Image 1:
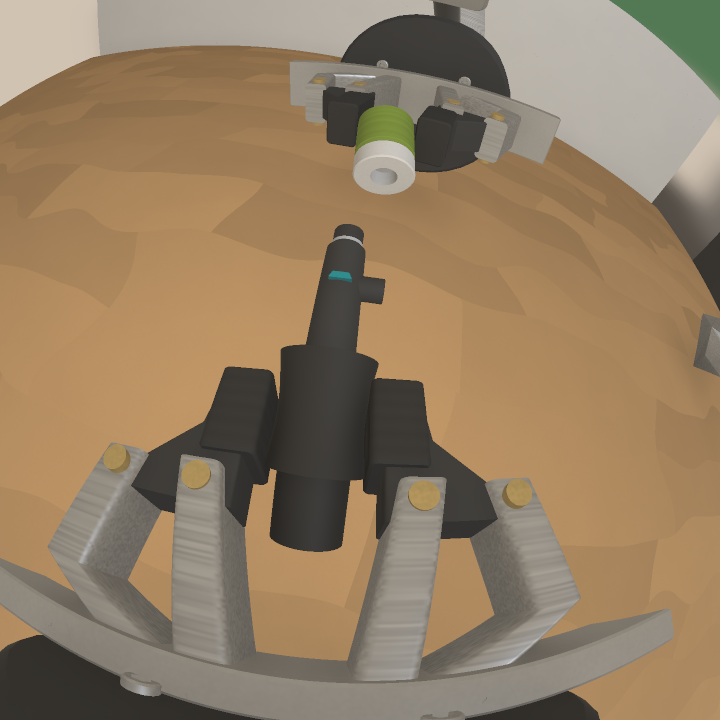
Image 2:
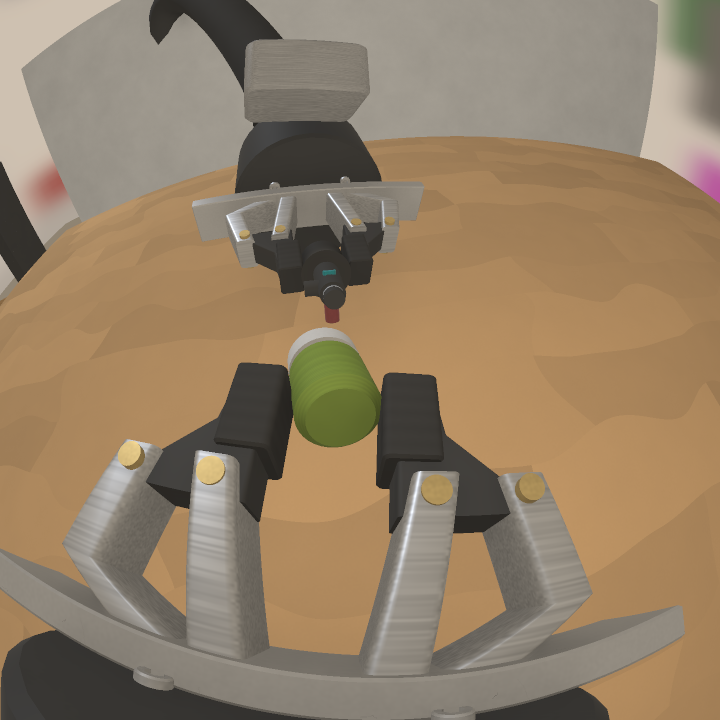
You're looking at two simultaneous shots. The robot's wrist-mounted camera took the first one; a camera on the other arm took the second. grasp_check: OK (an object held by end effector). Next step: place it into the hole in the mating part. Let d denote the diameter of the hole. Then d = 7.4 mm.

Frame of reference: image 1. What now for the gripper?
Tilt the object's back end 3 degrees right and 3 degrees away from the camera, pivoting on its tip. Shift the object 7.2 mm right and 7.3 mm away from the camera. Then slide it straight in.
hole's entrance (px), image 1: [383, 176]
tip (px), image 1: [349, 232]
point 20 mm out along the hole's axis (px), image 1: [380, 238]
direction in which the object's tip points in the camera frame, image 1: [0.12, -0.97, 0.22]
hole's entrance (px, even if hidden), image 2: [322, 359]
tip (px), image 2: [334, 299]
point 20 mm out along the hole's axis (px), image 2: [313, 329]
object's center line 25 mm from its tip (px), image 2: [327, 277]
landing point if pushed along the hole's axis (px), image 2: [351, 328]
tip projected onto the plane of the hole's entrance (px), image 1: [357, 156]
